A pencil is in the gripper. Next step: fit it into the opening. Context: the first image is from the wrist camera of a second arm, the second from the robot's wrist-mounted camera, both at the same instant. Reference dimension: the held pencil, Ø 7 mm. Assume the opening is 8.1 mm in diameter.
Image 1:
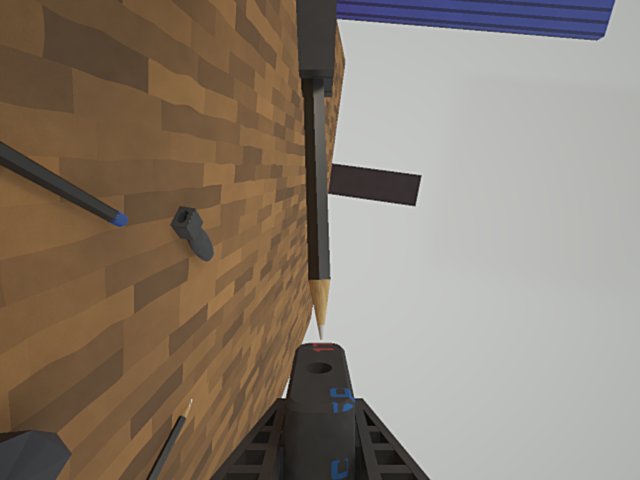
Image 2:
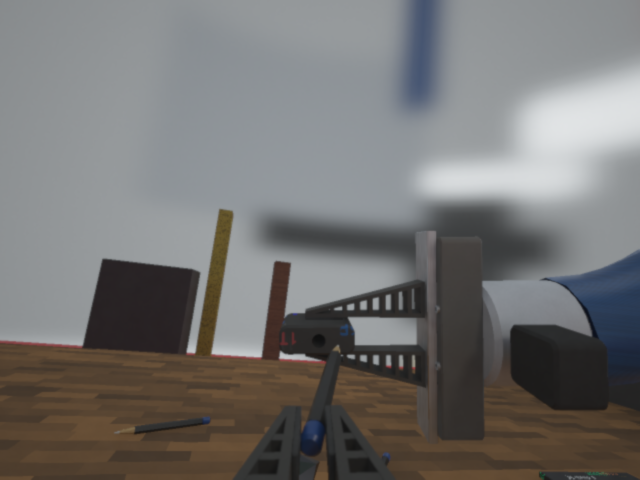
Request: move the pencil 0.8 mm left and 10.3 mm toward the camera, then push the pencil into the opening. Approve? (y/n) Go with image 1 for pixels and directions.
No. That move goes the wrong way. Tilt the pencil's tail end 10 degrees toward the camera, pivoting on its leading end. Move the pencil 0.8 mm left and 10.3 mm away from the camera. Then slide it straight in.
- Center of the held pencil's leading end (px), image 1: (321, 339)
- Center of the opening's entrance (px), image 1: (318, 367)
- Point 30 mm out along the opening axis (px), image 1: (318, 267)
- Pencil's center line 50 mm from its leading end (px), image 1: (315, 161)
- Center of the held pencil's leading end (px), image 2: (337, 345)
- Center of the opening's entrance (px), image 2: (318, 340)
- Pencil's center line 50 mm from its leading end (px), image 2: (326, 388)
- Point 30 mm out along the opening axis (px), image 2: (319, 358)
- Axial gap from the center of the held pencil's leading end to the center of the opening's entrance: 11.9 mm
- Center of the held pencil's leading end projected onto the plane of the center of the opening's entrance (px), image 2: (336, 339)
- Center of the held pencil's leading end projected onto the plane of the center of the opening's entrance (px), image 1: (321, 384)
